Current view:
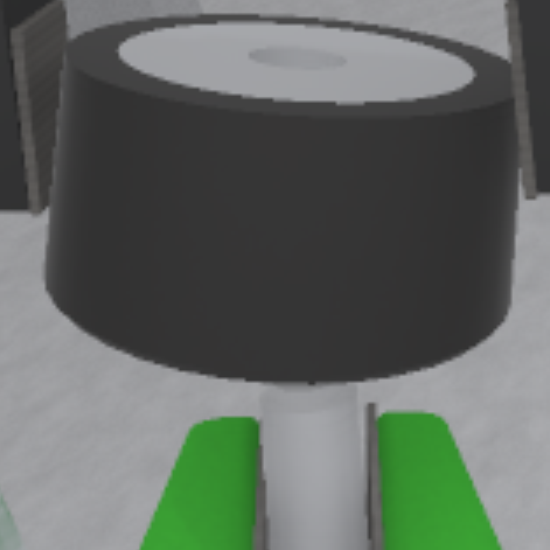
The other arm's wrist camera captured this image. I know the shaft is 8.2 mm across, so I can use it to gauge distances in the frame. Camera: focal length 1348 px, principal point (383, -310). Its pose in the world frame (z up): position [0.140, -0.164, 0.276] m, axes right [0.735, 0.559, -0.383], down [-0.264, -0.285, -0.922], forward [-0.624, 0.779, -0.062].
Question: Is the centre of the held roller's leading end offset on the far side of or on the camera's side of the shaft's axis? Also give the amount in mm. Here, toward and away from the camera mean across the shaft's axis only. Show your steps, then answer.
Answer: Leading end at (279, 283), shaft at (307, 376)
Gap along the axis ≈ 6.7 mm
Pushed straight on, it lands at (284, 364)
Its miss has a component of 14.2 px away from the camera
Scale that way ≈ 4.72 px/mm
Offset = 14.2 / 4.72 = 3.0 mm
=> 3.0 mm to the far side

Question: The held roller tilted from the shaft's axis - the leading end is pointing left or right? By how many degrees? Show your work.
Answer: Leading end at (279, 283)
10 mm back along its center line: (289, 164)
If it were straight, that would be at (271, 163)
The difference has a component of 17.6 px right
At about 11.68 px/mm, that's 17.6 / 11.68 = 1.5 mm
Its tail end leans asin(1.5 / 10) = 9° that way, so its leading end points left
=> 9° left

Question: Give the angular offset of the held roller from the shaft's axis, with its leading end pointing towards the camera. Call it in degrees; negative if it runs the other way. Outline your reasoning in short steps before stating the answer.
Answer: If it were straight, the held roller would be seen about 72° from end-on
It's seen about 70° from end-on
Its tail end leans 72 - 70 = 2° towards the camera, so its leading end points away from the camera
=> -2

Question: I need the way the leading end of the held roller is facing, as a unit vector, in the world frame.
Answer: [-0.28, -0.38, -0.88]

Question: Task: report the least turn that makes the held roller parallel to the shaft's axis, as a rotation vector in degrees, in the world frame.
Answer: [4, -8, 2]

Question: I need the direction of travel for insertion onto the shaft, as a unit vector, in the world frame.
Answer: [-0.14, -0.31, -0.94]

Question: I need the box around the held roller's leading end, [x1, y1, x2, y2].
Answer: [44, 208, 508, 388]

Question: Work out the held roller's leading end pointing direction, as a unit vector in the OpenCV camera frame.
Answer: [-0.08, 0.99, -0.06]

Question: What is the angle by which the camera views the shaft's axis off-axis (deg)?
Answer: 69
